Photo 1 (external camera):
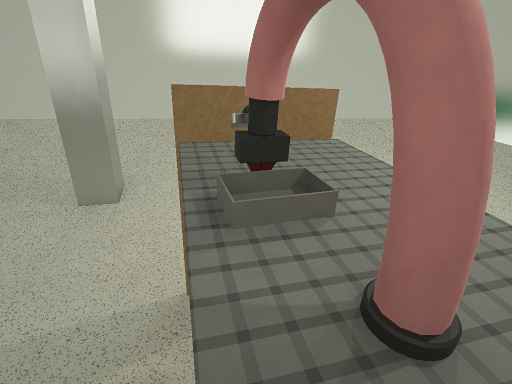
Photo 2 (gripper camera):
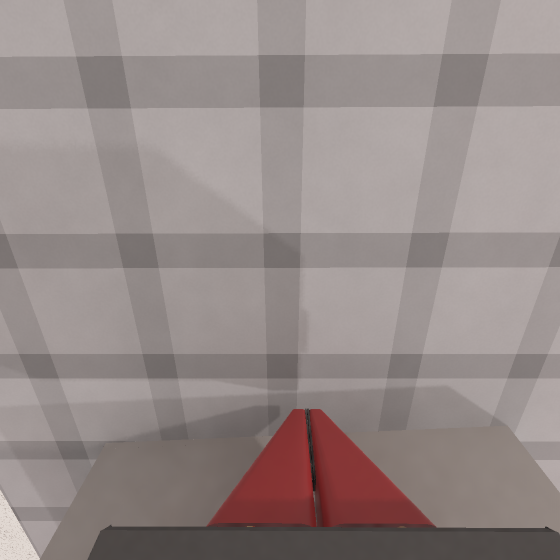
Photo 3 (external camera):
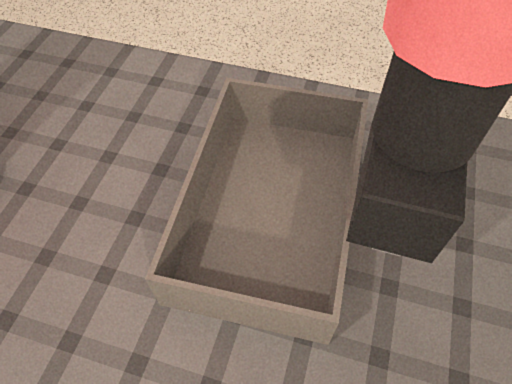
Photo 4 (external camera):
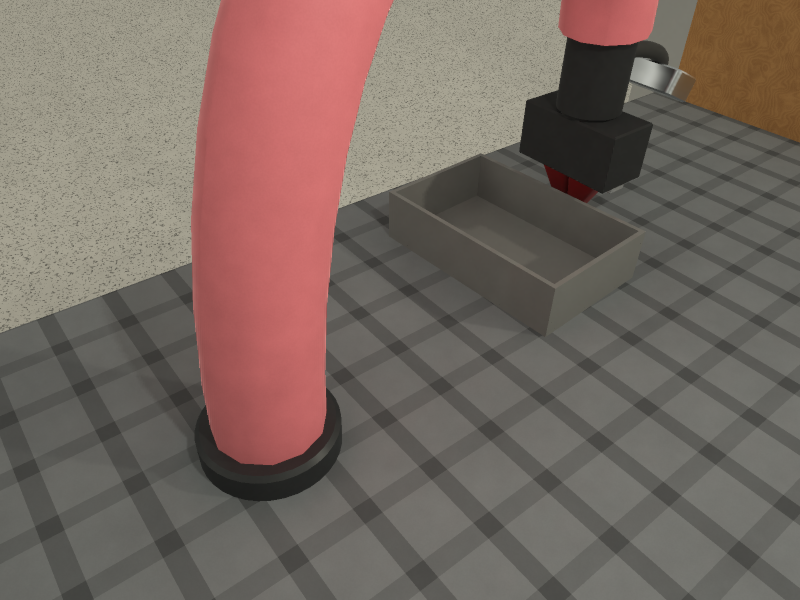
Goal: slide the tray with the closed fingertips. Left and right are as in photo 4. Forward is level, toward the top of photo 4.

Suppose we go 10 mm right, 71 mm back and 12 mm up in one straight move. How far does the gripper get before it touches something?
About 24 mm
